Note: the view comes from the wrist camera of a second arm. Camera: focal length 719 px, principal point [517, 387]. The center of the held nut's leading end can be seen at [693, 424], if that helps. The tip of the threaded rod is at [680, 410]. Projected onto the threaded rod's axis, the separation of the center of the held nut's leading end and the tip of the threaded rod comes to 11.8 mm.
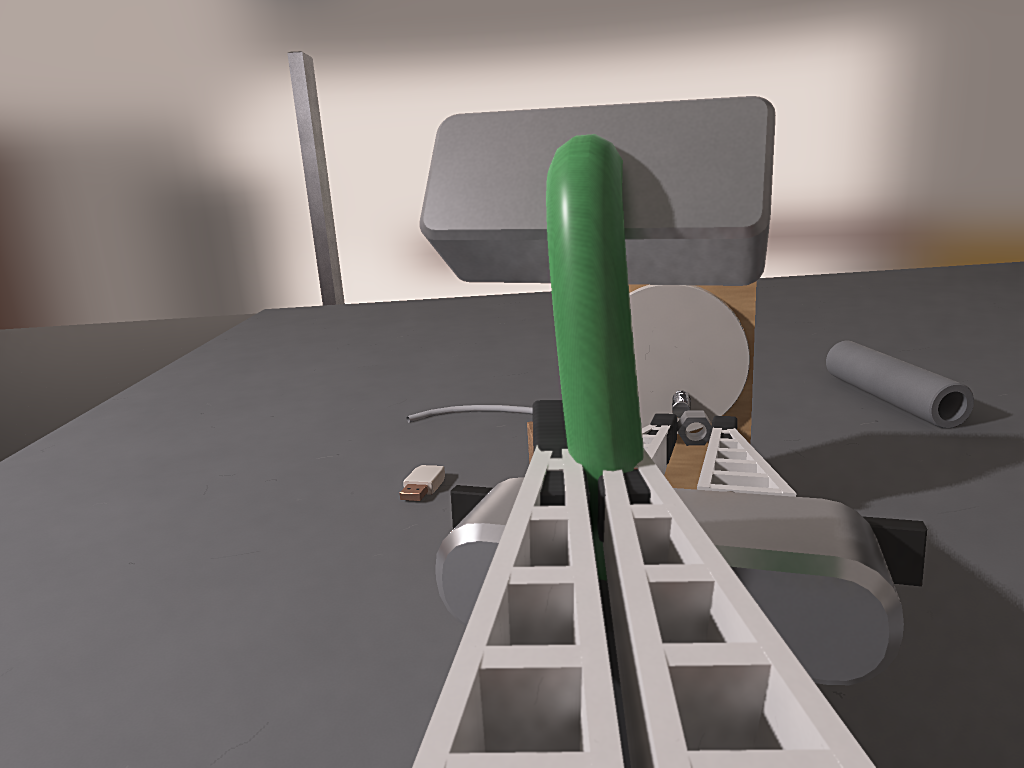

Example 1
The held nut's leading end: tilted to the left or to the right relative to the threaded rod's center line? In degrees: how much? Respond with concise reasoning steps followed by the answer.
Leading end at [693, 424]
10 mm back along its center line: [697, 435]
If it were straight, that would be at [693, 432]
The difference has a component of 3.2 px to the right
At about 2.56 px/mm, that's 3.2 / 2.56 = 1.2 mm
Its rear end leans asin(1.2 / 10) = 7° that way, so its leading end points to the left
Final answer: left, 7°

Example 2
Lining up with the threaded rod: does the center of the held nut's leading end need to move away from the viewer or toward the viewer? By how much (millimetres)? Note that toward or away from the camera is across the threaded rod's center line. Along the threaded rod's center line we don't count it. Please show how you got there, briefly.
Leading end at [693, 424], threaded rod at [680, 410]
Gap along the axis ≈ 11.8 mm
Pushed straight on, it lands at [693, 414]
Its miss has a component of 4.0 px away from the viewer
Scale that way ≈ 2.19 px/mm
Offset = 4.0 / 2.19 = 1.8 mm
Final answer: toward, 1.8 mm

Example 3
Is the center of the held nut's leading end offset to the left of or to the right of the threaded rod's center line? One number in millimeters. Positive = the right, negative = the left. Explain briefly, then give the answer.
Leading end at [693, 424], threaded rod at [680, 410]
Gap along the axis ≈ 11.8 mm
Pushed straight on, it lands at [693, 414]
Its miss has a component of 12.9 px to the right
Scale that way ≈ 2.38 px/mm
Offset = 12.9 / 2.38 = 5.4 mm
Final answer: 5.4
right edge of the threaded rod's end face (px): [690, 410]
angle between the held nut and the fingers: 16°
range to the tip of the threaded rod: 31.9 cm
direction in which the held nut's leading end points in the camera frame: [0.10, -0.40, 0.91]
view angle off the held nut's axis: 28°
